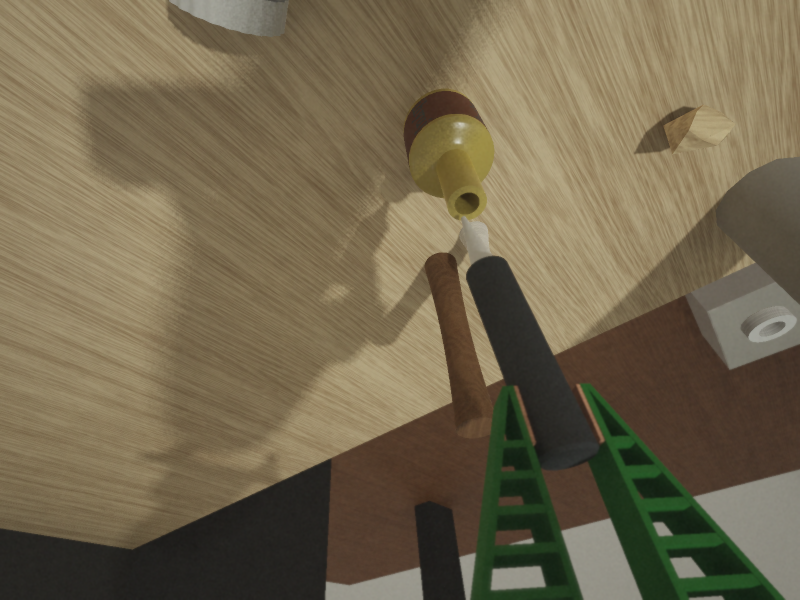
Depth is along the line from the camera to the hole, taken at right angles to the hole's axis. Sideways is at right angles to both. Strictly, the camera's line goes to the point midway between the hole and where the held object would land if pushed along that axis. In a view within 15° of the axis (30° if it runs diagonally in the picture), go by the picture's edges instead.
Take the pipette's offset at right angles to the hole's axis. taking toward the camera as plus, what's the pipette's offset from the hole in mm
-3.0 mm
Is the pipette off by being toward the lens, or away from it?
Away from the lens, 3.0 mm.
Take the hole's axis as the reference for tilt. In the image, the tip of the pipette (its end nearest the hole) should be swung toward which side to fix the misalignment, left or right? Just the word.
right
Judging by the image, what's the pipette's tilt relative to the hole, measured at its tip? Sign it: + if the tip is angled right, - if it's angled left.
-3°
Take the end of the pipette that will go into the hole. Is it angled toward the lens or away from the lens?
Toward the lens
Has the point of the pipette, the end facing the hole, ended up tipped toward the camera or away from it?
Toward the camera
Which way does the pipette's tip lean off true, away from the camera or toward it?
Toward
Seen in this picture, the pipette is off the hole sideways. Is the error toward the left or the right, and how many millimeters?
Toward the left, 3.4 mm
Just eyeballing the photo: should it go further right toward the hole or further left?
It should go further right.
